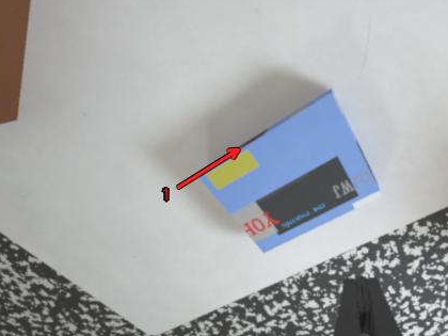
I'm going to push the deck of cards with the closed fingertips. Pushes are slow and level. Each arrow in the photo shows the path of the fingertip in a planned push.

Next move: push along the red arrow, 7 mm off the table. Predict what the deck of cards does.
It slides, and turns clockwise by about 25° (seen from above).

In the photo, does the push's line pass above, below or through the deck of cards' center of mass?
Above it

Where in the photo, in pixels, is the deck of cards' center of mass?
[293, 180]

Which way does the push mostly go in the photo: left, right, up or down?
right

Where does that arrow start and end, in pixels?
From [178, 187] to [238, 149]
